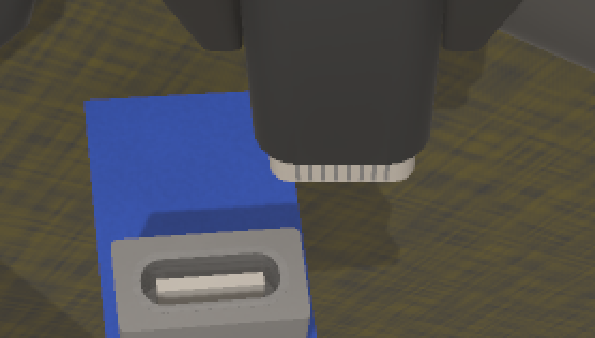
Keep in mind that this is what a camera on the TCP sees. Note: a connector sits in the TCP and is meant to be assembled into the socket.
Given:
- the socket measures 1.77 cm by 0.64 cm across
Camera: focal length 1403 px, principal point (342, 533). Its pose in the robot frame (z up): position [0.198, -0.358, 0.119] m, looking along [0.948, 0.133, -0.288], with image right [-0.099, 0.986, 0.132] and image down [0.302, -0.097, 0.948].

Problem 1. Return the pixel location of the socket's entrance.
(210, 278)

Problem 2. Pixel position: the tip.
(342, 160)

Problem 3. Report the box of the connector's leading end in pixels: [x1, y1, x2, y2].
[269, 139, 414, 182]

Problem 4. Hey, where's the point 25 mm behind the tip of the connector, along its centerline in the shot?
(342, 23)

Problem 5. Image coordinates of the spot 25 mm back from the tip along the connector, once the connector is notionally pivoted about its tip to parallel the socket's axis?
(366, 23)

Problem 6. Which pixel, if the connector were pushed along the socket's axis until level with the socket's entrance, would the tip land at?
(328, 236)

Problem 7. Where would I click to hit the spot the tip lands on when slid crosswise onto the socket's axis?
(212, 205)

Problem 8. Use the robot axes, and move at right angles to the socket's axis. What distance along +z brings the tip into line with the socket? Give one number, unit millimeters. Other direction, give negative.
4.8

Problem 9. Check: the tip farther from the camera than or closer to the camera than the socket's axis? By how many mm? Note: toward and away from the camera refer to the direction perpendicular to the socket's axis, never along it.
Farther, 8.0 mm

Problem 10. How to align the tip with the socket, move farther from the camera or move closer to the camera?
Closer

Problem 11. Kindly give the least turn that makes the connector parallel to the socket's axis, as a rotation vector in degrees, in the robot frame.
[0, 1, -6]

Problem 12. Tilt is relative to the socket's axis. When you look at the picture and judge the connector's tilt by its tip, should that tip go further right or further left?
The tip should go further left.

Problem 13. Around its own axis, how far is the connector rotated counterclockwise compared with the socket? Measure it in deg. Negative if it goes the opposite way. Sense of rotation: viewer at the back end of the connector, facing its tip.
-8

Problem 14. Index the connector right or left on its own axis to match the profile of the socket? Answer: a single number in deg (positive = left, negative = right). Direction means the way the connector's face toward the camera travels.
-8

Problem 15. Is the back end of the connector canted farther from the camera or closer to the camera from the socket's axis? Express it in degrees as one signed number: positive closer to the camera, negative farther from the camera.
1

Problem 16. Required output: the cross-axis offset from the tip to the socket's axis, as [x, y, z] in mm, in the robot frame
[0.0, -15.8, 4.8]

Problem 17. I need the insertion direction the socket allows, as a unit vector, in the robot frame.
[1.00, 0.00, 0.00]
